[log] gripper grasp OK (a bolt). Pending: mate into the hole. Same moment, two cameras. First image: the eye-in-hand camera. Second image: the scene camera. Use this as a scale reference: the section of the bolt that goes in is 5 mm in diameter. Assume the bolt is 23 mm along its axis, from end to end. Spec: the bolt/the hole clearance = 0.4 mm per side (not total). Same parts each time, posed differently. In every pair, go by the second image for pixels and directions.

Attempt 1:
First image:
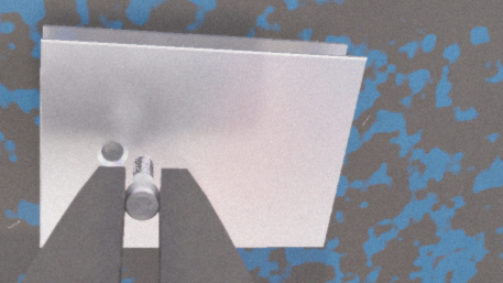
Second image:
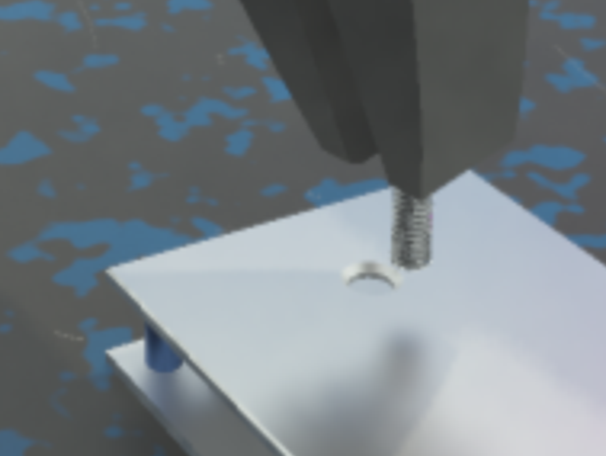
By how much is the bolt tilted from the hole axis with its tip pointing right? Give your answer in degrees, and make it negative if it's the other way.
2
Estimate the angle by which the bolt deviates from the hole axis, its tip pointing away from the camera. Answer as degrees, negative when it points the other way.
-7
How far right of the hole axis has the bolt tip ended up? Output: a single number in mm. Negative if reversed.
4.5
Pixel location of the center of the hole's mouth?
(371, 278)
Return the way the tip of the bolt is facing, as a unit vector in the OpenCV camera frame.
[0.02, 0.94, 0.33]

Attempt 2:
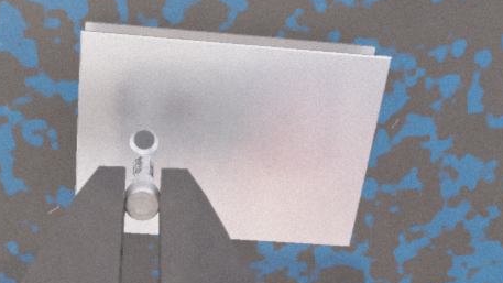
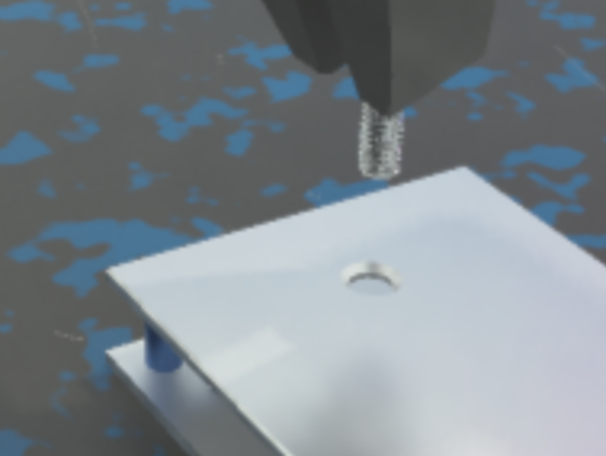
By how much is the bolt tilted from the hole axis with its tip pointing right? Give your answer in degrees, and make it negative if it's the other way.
0
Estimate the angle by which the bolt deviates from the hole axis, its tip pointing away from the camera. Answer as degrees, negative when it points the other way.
0
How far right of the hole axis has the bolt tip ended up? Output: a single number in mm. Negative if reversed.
0.0
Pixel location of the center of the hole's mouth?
(371, 278)
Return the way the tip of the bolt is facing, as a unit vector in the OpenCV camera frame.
[0.02, 0.90, 0.44]

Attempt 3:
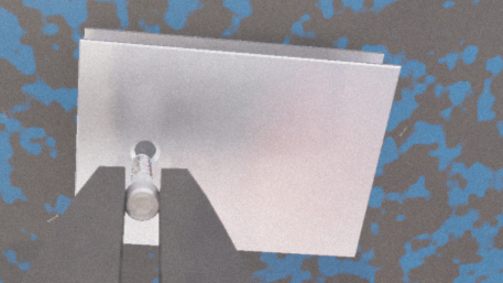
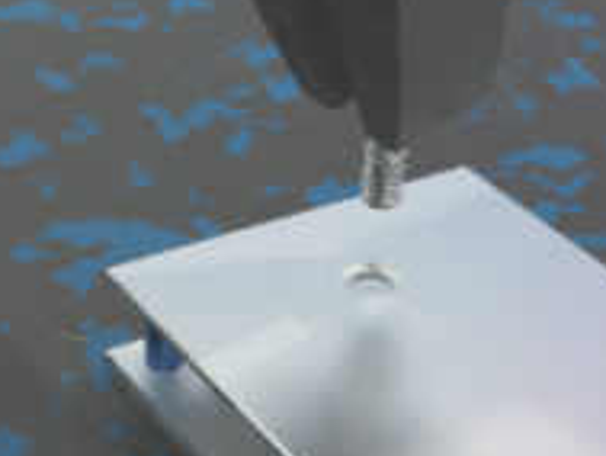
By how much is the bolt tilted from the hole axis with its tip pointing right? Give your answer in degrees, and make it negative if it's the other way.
-1
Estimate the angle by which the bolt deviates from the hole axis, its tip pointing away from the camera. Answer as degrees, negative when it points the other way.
1
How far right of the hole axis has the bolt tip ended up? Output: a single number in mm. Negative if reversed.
0.5
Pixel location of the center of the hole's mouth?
(371, 278)
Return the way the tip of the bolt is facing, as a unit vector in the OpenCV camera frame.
[-0.01, 0.89, 0.45]
